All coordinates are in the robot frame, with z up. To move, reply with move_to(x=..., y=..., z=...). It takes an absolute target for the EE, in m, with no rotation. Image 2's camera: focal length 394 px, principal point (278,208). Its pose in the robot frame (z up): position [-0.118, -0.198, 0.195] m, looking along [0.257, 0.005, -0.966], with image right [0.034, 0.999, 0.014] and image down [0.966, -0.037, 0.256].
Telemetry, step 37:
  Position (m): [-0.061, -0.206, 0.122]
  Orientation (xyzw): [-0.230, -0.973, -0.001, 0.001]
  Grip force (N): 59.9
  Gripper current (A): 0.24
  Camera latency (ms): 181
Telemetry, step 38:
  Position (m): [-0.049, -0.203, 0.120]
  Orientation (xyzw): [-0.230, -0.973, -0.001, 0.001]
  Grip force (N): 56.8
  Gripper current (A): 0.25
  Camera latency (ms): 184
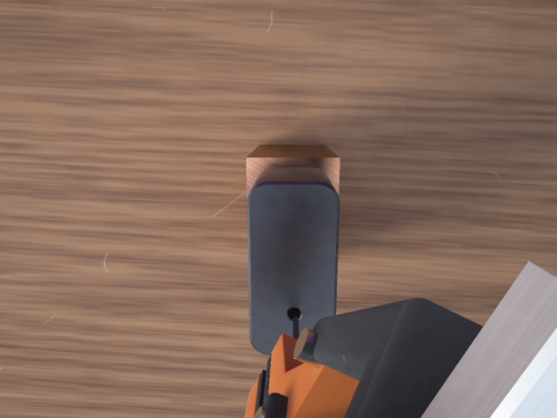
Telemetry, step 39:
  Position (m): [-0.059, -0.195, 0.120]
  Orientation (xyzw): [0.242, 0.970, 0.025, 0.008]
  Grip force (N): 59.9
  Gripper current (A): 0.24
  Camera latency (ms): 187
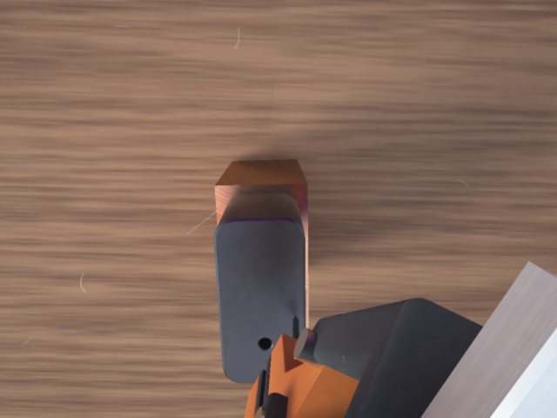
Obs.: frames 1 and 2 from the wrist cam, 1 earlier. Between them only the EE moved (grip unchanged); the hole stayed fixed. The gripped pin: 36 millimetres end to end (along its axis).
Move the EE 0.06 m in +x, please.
move_to(x=0.001, y=-0.195, z=0.120)

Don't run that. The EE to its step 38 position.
move_to(x=-0.049, y=-0.203, z=0.120)
